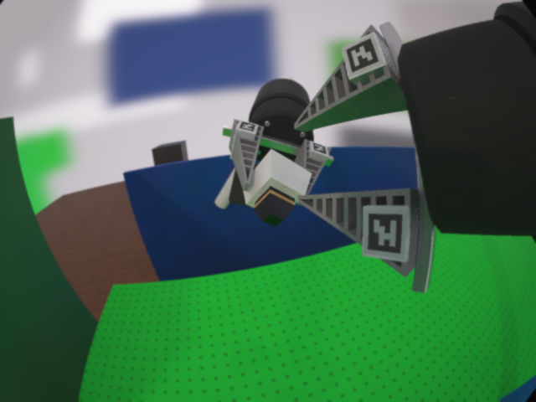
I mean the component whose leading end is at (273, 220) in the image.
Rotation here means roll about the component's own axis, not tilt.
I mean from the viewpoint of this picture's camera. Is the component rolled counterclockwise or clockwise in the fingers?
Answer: Clockwise
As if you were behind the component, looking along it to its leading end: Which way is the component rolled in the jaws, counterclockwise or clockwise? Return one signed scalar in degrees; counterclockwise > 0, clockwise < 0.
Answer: 18
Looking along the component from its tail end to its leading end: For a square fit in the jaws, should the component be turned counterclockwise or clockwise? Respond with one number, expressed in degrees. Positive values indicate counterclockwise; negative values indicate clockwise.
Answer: -18
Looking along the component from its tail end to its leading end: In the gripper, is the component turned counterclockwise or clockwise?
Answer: Counterclockwise
